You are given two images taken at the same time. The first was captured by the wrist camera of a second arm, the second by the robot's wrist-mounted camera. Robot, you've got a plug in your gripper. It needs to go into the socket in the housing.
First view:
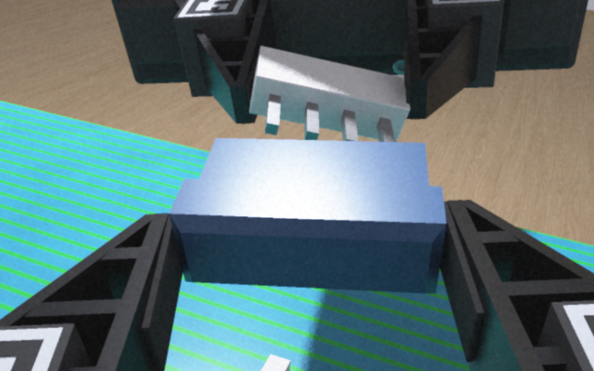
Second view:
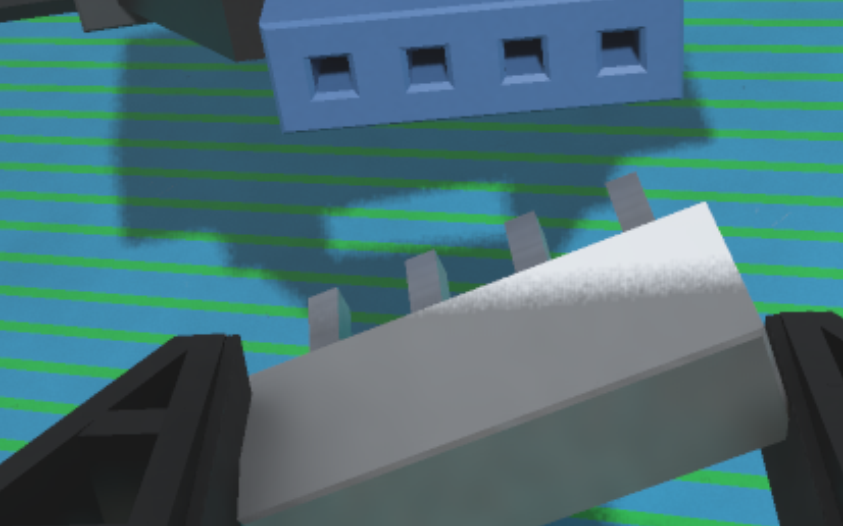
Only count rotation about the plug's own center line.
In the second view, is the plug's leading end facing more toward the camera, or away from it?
Away
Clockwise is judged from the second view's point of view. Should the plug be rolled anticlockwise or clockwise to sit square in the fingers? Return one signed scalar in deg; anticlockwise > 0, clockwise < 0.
-19
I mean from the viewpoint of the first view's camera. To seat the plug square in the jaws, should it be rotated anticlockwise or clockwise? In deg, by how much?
Anticlockwise, 19°
